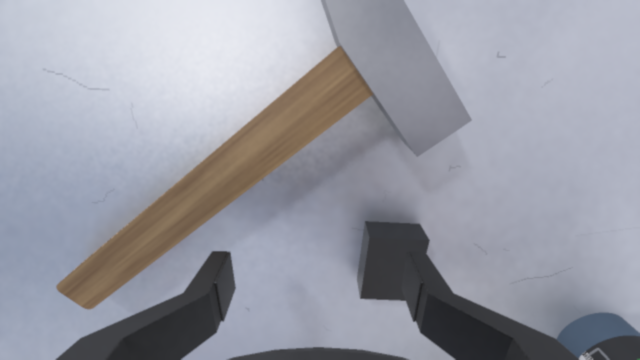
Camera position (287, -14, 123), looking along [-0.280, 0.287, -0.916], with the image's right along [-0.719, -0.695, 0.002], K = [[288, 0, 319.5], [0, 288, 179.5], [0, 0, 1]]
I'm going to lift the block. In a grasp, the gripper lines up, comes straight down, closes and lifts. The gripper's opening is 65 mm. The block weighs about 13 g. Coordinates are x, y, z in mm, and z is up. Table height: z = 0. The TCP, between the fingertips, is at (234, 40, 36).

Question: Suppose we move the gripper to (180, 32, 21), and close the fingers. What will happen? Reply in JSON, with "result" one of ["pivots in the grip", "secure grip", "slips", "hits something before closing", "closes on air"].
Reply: {"result": "closes on air"}

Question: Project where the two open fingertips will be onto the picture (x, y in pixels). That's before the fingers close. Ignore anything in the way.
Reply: (344, 301) and (481, 301)
